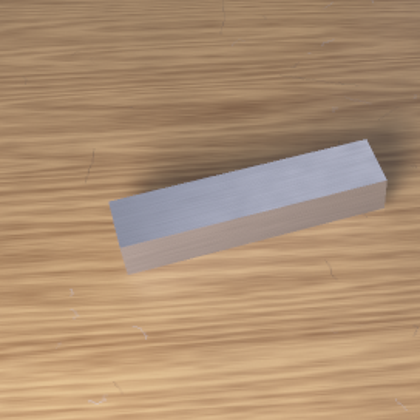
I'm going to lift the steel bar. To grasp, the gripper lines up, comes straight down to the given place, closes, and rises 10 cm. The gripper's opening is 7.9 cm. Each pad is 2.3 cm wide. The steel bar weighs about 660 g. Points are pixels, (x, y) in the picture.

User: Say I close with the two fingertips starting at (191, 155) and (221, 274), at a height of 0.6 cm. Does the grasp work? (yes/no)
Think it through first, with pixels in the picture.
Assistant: Way in: clear.
The fingers overlap it by 1.5 cm from their tips.
Width at the pads: 2.9 cm
Once gripped, the pads press on it head-on.
Weight: about 660 g
Center of mass: (250, 205), 2.2 cm horizontally from the middle of where it's gripped
The pads can hold that.
Answer: yes
